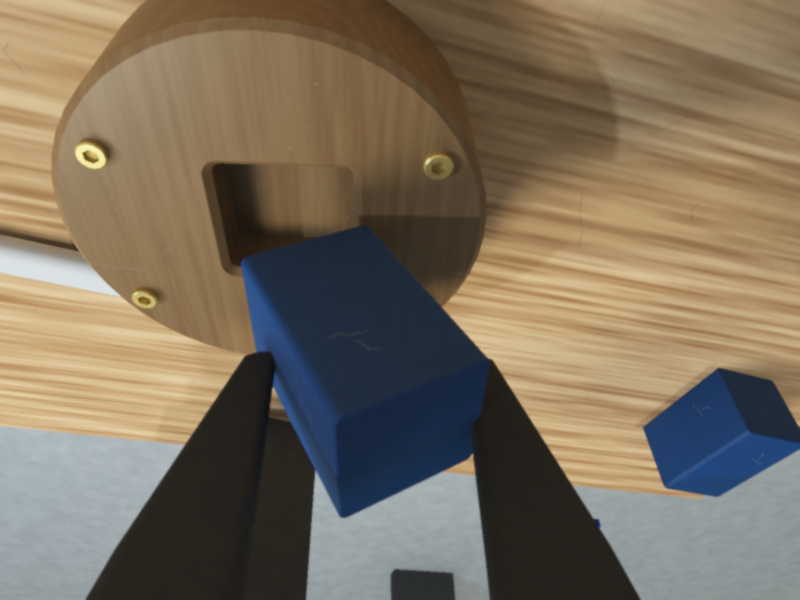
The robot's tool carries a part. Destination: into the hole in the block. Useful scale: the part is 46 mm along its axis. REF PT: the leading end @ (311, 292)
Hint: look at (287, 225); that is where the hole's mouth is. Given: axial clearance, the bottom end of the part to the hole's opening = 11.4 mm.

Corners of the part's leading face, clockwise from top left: (239, 257), (369, 222), (369, 320), (257, 358)
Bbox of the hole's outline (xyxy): [208, 167, 353, 274]
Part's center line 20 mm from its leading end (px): (349, 348)
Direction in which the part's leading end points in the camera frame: [-0.49, -0.58, 0.65]
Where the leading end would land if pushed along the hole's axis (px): (315, 258)
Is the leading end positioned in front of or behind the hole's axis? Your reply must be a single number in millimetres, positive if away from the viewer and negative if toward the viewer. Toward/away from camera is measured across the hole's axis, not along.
9
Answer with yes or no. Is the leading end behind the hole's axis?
Yes
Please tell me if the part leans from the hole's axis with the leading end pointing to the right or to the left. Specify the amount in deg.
26° left
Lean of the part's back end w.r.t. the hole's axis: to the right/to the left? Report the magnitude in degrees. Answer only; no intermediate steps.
26° right
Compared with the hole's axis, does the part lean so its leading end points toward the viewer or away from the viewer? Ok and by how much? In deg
11° away
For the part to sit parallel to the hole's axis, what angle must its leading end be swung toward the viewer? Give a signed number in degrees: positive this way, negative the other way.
11
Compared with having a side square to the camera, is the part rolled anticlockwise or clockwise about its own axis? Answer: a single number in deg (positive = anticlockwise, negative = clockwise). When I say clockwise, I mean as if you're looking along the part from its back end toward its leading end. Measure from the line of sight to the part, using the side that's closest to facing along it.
-22
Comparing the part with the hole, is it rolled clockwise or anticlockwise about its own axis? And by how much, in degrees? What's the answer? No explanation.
0°
